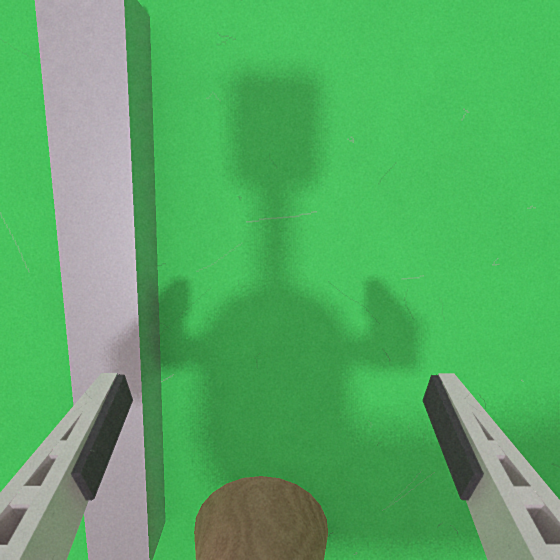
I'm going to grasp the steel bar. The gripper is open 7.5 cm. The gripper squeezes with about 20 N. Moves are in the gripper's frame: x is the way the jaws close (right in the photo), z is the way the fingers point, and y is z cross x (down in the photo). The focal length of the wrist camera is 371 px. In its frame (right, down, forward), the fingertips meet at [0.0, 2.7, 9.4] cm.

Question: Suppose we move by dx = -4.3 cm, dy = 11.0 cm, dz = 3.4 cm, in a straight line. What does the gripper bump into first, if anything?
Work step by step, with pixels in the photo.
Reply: Path of the gripper's tip: [278, 386] to [189, 480]
Height above the table: 7.9 cm to 1.0 cm
After 9.3 cm, a finger hits the steel bar at [106, 473].
Answer: The steel bar

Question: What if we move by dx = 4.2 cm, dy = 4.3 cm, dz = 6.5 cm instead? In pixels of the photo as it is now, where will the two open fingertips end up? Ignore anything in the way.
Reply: [286, 336] and [448, 336]
